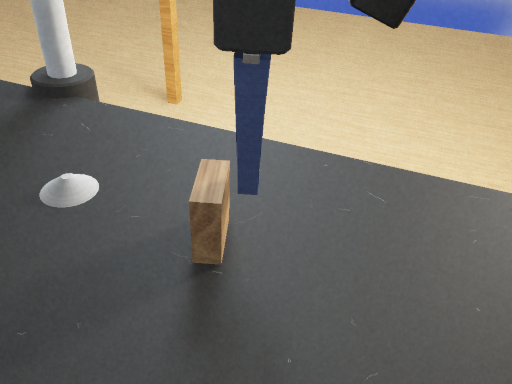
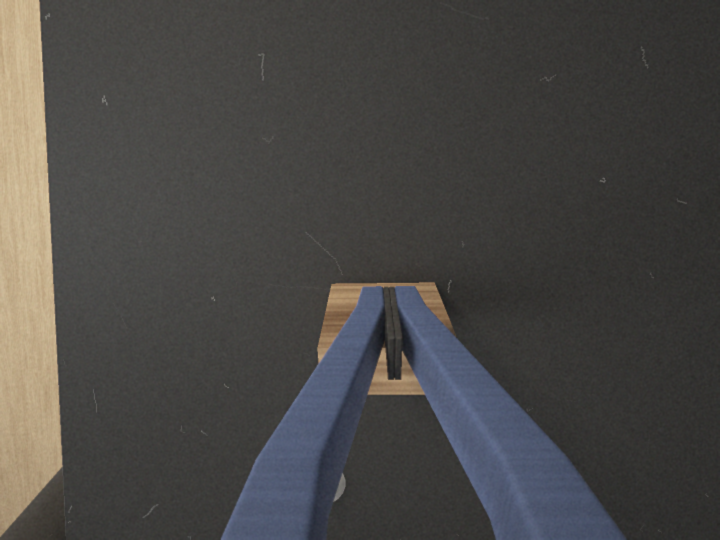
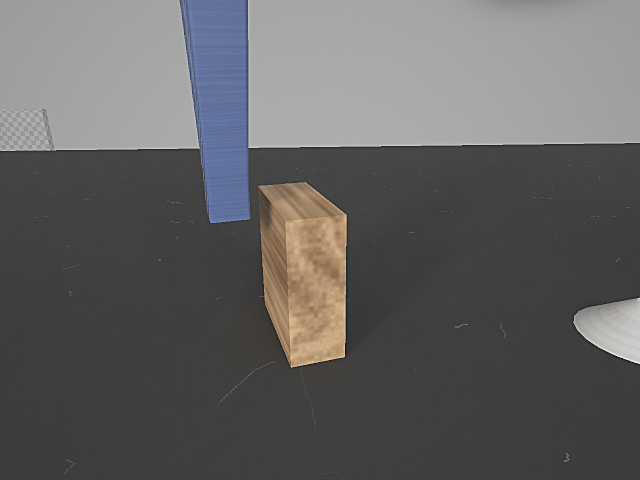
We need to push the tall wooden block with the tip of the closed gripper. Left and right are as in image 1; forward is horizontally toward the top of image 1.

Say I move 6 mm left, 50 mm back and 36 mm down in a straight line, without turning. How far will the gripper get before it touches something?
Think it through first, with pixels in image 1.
Path of the gripper's tip: (248, 186) to (238, 260)
Height above the table: 64 mm to 27 mm
Nothing is in the way.
Answer: All the way
